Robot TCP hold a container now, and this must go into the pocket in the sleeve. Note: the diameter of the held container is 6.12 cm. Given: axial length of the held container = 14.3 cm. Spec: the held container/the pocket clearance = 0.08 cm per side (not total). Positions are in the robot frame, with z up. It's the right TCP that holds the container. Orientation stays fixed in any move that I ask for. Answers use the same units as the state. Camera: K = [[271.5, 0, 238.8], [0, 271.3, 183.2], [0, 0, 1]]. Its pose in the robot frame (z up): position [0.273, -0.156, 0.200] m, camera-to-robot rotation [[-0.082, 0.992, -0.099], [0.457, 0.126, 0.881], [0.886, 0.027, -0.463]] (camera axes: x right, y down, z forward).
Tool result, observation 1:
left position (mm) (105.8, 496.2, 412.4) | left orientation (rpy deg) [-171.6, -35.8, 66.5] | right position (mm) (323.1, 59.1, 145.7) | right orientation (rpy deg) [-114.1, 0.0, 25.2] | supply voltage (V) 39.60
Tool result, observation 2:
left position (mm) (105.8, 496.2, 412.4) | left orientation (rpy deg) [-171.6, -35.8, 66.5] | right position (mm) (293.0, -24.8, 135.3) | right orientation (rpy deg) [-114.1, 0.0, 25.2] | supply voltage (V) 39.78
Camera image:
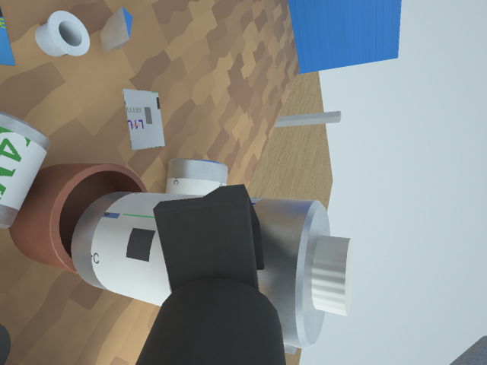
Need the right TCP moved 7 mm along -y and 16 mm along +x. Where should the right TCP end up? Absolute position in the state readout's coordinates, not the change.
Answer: (309.0, -31.8, 135.3)

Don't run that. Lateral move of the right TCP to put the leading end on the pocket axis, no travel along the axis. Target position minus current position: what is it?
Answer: (-12.4, -5.5, 0.0)
